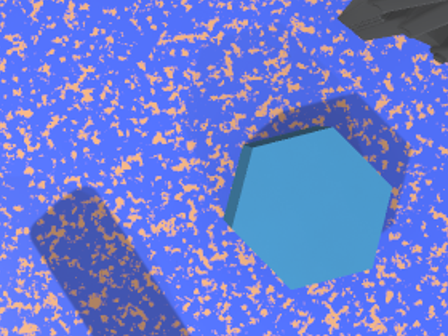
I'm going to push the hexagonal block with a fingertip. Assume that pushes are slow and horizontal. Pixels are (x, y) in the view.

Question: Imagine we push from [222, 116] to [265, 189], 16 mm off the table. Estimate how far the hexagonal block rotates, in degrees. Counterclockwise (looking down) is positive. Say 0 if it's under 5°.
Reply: 12
